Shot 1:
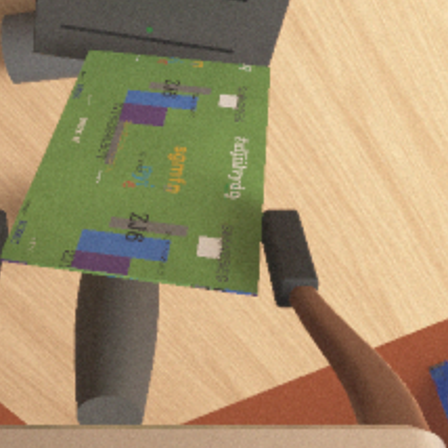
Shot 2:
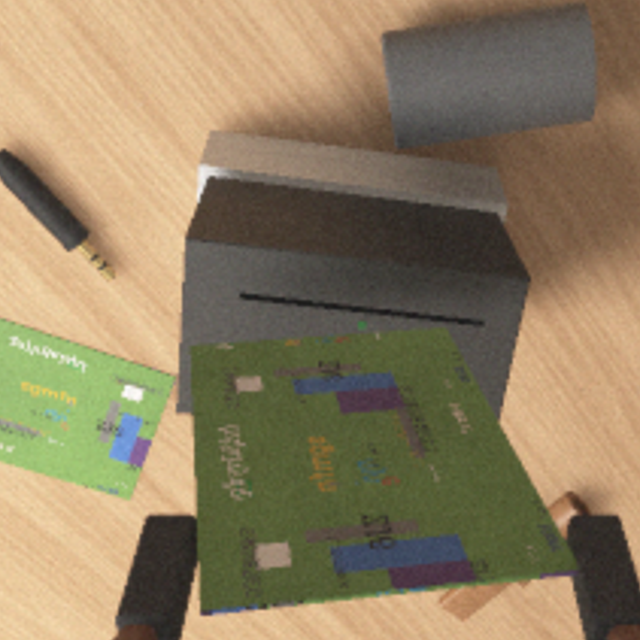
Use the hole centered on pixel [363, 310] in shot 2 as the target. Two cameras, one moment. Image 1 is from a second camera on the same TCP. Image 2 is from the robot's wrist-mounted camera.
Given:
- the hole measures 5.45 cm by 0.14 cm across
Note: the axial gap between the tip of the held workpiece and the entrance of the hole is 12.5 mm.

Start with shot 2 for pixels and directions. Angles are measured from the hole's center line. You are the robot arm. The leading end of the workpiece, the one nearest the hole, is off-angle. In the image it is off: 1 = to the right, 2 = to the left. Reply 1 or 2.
2

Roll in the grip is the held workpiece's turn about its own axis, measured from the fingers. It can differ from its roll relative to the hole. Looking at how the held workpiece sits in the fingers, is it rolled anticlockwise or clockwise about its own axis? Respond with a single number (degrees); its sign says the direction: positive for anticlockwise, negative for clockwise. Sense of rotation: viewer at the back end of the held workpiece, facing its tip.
0

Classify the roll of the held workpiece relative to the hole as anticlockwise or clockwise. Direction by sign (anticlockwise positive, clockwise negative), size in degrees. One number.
8

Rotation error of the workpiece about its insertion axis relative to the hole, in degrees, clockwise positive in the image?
-8
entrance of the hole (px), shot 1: (147, 39)
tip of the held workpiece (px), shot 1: (178, 59)
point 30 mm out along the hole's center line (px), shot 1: (143, 96)
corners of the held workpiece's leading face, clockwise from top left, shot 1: (94, 49), (265, 66), (265, 68), (94, 52)
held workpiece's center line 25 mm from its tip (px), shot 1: (166, 107)
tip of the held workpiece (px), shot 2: (320, 337)
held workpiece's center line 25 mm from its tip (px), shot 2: (336, 392)
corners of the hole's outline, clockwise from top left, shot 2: (244, 293), (481, 320), (480, 326), (243, 299)
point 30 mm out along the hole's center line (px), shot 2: (369, 367)
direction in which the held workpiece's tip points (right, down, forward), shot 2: [-0.17, -0.50, 0.85]
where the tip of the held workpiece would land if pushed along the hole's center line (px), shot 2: (320, 315)
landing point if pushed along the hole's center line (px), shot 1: (178, 37)

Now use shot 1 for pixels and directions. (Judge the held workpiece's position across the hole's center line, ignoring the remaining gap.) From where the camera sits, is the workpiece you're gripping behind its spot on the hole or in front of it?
In front

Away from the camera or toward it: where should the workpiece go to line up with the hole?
Away from it
